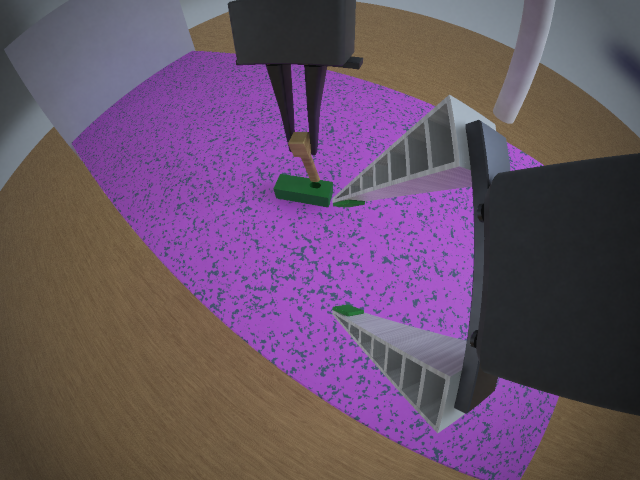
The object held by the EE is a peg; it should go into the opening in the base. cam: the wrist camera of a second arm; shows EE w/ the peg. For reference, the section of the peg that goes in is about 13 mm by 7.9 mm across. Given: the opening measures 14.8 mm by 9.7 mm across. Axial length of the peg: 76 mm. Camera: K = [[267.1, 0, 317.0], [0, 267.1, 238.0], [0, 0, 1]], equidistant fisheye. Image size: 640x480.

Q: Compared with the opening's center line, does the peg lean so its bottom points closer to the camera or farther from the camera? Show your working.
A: Bottom at (315, 179)
50 mm back along its center line: (304, 153)
If it were straight, that would be at (312, 150)
The difference has a component of 1.2 px closer to the camera
At about 0.59 px/mm, that's 1.2 / 0.59 = 2.0 mm
Its back end leans asin(2.0 / 50) = 2° that way, so its bottom points farther from the camera
Answer: farther
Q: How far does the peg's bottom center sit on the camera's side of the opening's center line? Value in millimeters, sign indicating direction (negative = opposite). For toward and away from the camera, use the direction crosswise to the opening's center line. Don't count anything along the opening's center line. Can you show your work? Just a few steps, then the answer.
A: Bottom at (315, 179), opening at (315, 185)
Gap along the axis ≈ 6.9 mm
Pushed straight in, it lands at (315, 183)
Its miss has a component of 1.9 px farther from the camera
Scale that way ≈ 0.59 px/mm
Offset = 1.9 / 0.59 = 3.2 mm
Answer: -3.2
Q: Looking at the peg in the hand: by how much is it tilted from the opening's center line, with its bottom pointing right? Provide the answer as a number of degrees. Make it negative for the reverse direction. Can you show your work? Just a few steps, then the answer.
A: Bottom at (315, 179)
50 mm back along its center line: (304, 153)
If it were straight, that would be at (312, 150)
The difference has a component of 7.8 px left
At about 0.89 px/mm, that's 7.8 / 0.89 = 8.8 mm
Its back end leans asin(8.8 / 50) = 10° that way, so its bottom points right
Answer: 10
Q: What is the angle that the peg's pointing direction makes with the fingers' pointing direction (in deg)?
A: 16 degrees
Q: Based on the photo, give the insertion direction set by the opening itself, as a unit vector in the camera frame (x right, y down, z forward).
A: [0.06, 0.48, 0.88]
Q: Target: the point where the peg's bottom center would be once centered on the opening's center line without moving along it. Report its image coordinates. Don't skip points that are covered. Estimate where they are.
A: (314, 181)
